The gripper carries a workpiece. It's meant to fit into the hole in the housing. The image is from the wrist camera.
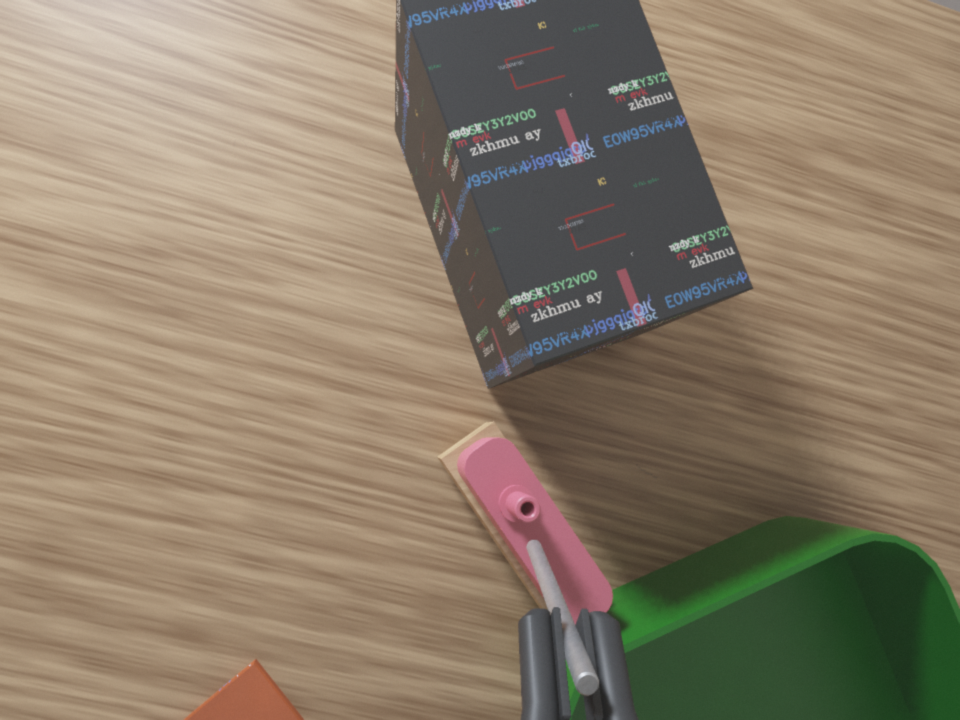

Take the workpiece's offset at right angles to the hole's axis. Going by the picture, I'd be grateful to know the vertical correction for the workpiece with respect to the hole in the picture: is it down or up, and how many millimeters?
Up, 8.4 mm

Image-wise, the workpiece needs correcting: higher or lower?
Higher

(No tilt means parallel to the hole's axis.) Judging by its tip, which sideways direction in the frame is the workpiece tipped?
Right

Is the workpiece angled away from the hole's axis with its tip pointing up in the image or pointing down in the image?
up

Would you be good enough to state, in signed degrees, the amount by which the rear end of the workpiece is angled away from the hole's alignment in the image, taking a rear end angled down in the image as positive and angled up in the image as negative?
+10°

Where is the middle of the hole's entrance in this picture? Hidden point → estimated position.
(528, 509)

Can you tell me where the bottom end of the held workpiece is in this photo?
(533, 546)

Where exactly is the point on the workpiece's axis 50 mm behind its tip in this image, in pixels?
(567, 634)

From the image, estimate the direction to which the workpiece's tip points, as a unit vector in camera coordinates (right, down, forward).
[-0.04, -0.05, 1.00]

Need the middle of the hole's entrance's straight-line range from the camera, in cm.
19.9 cm

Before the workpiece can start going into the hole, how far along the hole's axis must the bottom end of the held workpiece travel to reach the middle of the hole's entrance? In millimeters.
Hard to tell from nearly end-on: about 8 to 29 mm. A look from the side would help.

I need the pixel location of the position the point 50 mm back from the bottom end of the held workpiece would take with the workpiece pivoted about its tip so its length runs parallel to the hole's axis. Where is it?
(589, 589)

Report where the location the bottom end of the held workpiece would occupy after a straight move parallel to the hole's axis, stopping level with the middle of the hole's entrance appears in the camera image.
(521, 537)
